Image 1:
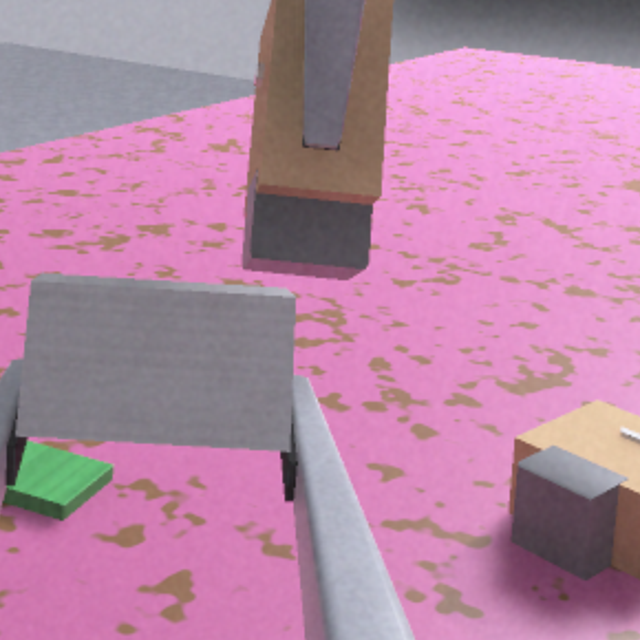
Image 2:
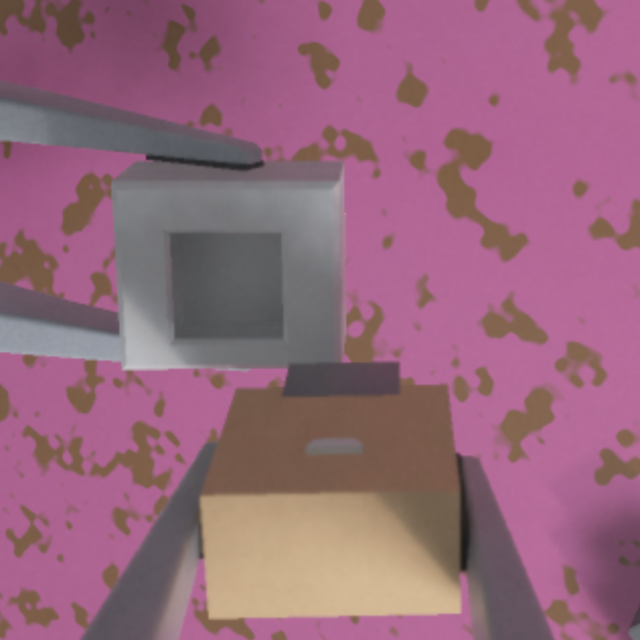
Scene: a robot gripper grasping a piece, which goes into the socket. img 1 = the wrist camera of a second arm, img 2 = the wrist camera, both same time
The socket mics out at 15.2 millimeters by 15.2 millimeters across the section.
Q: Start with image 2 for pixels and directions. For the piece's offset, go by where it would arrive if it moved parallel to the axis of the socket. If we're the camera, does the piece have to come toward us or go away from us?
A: toward us
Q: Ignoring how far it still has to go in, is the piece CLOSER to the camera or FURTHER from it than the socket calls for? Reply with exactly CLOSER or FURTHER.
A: FURTHER
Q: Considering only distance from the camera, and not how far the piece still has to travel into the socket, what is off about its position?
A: It is too far from the camera
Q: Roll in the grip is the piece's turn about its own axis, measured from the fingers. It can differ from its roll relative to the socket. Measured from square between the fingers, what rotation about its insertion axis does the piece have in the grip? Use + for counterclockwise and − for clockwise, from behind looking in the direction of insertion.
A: 4.7°
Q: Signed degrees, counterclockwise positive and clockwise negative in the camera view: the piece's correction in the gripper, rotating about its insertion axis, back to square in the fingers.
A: -4.7°
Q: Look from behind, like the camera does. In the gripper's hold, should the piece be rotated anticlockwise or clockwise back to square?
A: It should be rotated clockwise by 4.7 degrees.
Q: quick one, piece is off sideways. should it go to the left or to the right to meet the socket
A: to the left
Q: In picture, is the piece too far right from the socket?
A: Yes
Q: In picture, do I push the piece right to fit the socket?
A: No
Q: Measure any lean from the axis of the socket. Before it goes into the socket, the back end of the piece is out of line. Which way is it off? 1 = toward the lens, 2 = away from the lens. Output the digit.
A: 2
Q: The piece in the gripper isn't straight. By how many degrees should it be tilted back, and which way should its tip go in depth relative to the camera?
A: 2.2°, tip away from the camera
